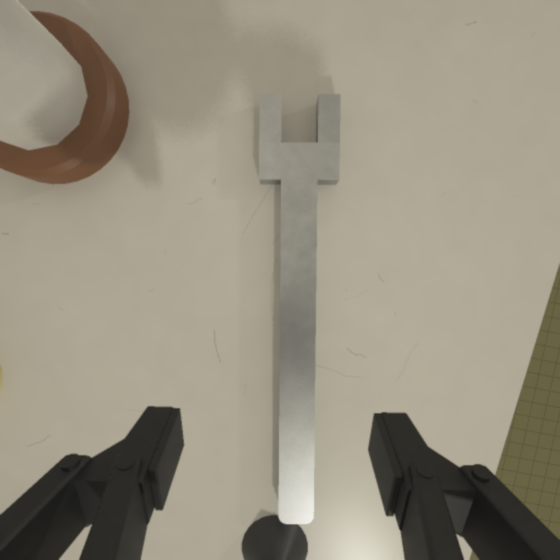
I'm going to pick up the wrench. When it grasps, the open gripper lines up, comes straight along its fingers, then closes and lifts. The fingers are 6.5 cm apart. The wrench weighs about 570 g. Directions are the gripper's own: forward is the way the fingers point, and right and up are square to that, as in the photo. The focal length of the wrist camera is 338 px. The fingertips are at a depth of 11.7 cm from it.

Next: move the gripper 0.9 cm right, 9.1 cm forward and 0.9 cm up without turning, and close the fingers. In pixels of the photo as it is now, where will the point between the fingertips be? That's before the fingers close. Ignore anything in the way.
(294, 295)

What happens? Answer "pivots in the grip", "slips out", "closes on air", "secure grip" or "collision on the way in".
secure grip

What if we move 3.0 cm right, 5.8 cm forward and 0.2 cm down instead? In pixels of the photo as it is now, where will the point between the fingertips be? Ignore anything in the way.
(337, 343)

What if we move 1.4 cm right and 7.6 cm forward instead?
(304, 321)

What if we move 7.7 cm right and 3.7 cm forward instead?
(450, 367)

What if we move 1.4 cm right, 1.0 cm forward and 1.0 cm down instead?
(312, 429)
